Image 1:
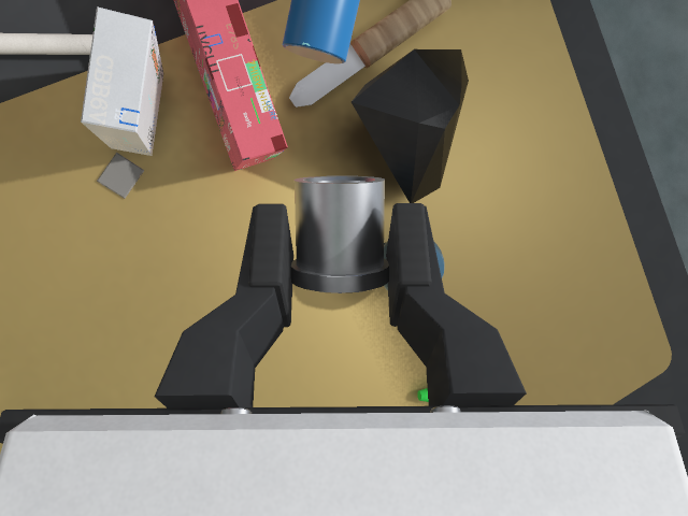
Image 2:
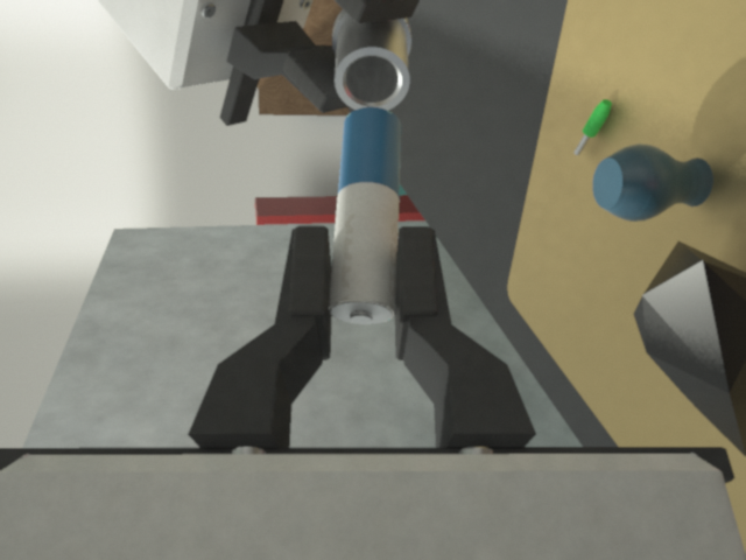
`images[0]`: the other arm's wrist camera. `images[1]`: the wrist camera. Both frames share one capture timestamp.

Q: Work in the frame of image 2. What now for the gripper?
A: Swing the grasped cell's back end 3.1 degrees right and 13.7 degrees towards the camera, pivoting on its tip. Shift the grasped cell 6.0 mm away from the camera. Then slide it straight in.
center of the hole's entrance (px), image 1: (339, 179)
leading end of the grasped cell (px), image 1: (313, 55)
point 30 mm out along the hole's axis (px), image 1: (338, 44)
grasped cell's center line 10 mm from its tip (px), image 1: (324, 7)
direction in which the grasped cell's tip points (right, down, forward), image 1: [-0.23, 0.96, 0.18]
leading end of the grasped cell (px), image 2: (372, 125)
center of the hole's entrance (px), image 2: (372, 81)
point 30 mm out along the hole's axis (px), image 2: (372, 151)
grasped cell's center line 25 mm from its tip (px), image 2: (367, 212)
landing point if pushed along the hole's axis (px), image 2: (372, 62)
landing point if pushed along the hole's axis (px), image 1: (315, 180)
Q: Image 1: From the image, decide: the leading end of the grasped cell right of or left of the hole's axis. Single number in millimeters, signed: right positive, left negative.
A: -5.5
